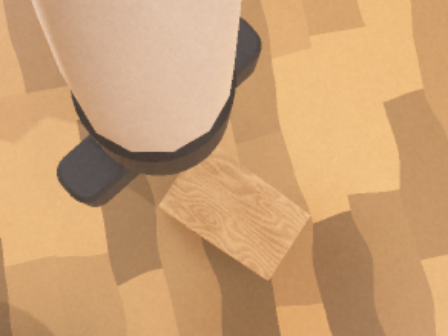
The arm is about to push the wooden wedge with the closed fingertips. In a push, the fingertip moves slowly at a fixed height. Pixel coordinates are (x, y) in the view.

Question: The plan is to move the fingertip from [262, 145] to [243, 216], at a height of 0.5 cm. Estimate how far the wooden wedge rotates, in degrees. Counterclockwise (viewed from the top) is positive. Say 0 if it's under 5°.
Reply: -26
